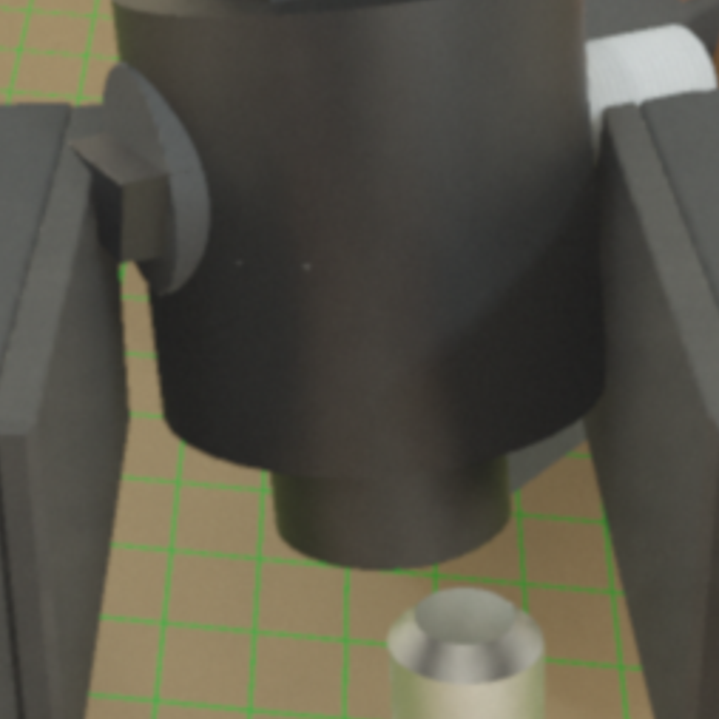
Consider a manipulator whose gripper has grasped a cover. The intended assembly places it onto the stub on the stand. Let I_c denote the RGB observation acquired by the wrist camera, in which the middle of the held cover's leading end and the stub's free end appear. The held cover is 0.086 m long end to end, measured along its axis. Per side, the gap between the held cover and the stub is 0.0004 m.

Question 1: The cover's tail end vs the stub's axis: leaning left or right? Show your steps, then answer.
Leading end at (392, 518)
20 mm back along its center line: (364, 206)
If it were straight, that would be at (379, 215)
The difference has a component of 15.4 px left
At about 17.29 px/mm, that's 15.4 / 17.29 = 0.9 mm
Its tail end leans asin(0.9 / 20) = 3° that way, so its leading end points right
=> left
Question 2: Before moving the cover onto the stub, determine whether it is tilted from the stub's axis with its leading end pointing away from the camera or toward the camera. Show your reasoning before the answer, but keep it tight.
If it were straight, the cover would be seen about 59° from end-on
It's seen about 65° from end-on
Its tail end leans 65 - 59 = 6° away from the camera, so its leading end points toward the camera
=> toward
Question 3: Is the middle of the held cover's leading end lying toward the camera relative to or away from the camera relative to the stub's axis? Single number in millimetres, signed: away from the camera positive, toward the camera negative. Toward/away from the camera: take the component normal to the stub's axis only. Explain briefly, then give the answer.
Leading end at (392, 518), stub at (464, 616)
Gap along the axis ≈ 6.1 mm
Pushed straight on, it lands at (396, 603)
Its miss has a component of 13.3 px away from the camera
Scale that way ≈ 9.1 px/mm
Offset = 13.3 / 9.1 = 1.5 mm
=> 1.5
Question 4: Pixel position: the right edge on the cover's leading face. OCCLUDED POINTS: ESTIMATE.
(511, 511)
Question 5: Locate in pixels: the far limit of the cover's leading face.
(393, 469)
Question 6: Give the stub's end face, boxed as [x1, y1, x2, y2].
[414, 588, 515, 645]
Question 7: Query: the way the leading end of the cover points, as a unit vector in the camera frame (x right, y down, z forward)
[0.11, 0.96, 0.26]
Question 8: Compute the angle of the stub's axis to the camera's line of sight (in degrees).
57
